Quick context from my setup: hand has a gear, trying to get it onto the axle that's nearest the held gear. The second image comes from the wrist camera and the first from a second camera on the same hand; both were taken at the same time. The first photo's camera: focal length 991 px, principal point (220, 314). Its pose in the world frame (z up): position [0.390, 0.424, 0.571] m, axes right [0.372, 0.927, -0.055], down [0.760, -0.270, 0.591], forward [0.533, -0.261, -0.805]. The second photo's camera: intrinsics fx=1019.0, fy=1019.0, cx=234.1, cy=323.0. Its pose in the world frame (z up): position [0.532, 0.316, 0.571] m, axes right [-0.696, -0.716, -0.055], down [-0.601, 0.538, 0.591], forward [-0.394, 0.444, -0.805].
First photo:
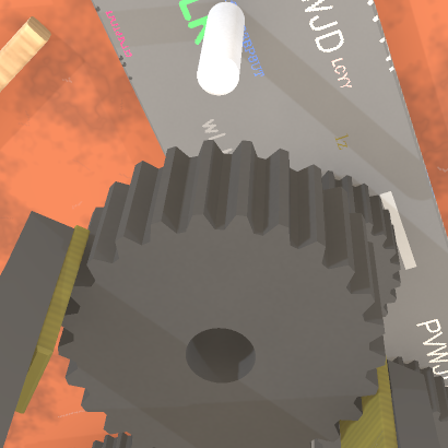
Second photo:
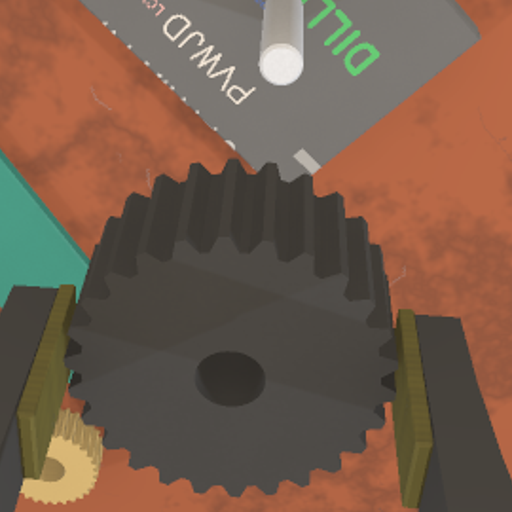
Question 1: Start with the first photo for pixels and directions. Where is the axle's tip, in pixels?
(218, 76)
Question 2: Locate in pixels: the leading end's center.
(227, 272)
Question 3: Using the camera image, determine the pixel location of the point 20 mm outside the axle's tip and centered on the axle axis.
(212, 113)
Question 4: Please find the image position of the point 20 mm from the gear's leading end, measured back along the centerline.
(221, 348)
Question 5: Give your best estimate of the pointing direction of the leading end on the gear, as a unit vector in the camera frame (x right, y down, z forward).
[0.05, -0.59, 0.80]
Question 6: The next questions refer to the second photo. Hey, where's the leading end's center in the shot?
(238, 292)
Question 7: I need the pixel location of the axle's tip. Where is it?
(281, 65)
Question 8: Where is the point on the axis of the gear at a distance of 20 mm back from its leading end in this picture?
(230, 371)
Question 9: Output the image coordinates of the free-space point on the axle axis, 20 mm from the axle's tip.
(279, 103)
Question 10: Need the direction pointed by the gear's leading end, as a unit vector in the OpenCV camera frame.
[0.05, -0.59, 0.80]
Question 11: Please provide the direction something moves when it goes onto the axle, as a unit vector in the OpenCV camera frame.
[0.05, -0.59, 0.80]
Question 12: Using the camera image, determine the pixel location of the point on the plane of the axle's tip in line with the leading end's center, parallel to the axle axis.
(257, 82)
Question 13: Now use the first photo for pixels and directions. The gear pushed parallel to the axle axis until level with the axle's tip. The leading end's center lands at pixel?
(245, 70)
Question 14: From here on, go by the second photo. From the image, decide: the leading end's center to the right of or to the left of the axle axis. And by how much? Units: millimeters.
Left, 5.0 mm
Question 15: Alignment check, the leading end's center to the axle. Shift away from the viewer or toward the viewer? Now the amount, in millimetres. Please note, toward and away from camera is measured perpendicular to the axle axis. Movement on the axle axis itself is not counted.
Toward, 4.3 mm
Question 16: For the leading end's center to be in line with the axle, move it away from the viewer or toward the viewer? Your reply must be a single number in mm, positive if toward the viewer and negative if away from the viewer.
+4.3
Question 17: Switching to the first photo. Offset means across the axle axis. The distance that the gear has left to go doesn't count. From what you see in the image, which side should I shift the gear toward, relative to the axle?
The left
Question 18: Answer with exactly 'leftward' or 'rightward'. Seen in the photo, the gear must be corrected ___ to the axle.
leftward
